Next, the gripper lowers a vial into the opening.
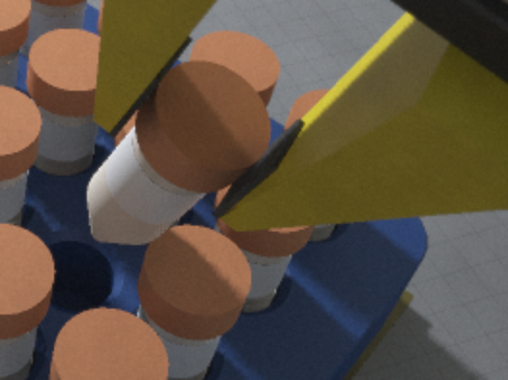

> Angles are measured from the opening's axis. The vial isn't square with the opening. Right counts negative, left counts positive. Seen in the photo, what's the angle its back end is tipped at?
-15.1°

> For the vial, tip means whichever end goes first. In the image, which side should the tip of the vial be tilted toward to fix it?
Right

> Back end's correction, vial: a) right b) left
b

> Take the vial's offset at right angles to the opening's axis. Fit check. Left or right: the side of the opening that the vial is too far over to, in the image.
Right

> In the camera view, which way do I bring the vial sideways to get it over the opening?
To the left

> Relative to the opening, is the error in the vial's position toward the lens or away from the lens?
Toward the lens

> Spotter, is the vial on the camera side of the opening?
Yes

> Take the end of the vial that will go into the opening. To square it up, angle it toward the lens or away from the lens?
Toward the lens

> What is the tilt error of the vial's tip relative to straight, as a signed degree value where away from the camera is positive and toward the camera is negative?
+9.7°

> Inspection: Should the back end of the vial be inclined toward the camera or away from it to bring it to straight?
The back end should be inclined 9.7° away from the camera.
